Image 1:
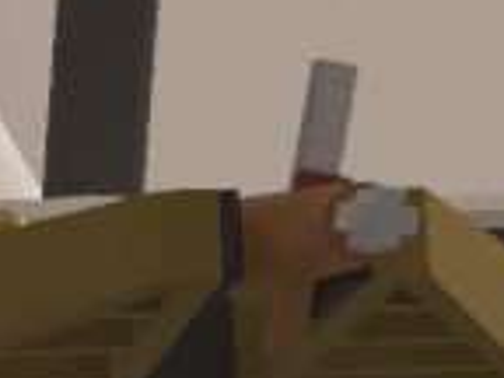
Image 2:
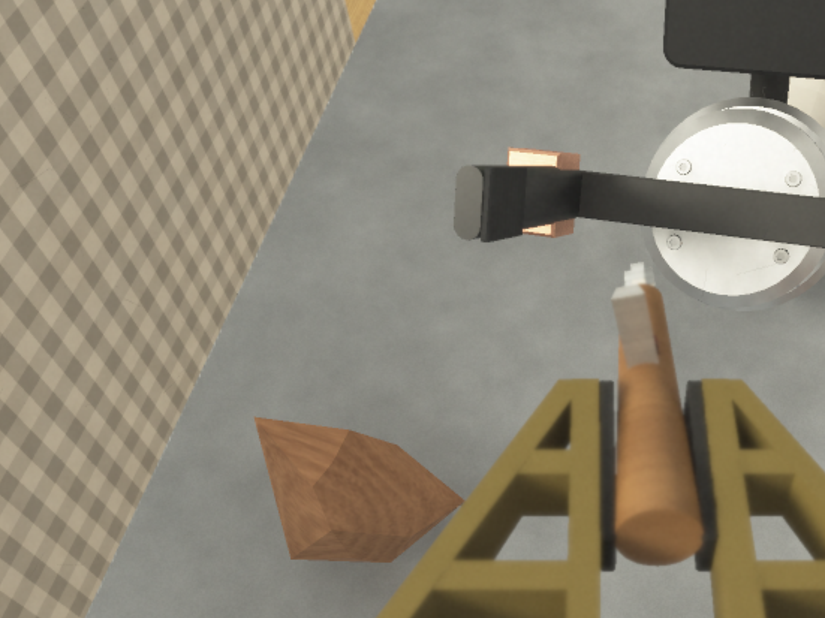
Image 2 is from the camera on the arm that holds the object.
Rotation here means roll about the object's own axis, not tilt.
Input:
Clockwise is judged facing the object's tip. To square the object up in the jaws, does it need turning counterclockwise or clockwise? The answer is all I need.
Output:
Counterclockwise
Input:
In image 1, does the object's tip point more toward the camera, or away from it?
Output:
Toward
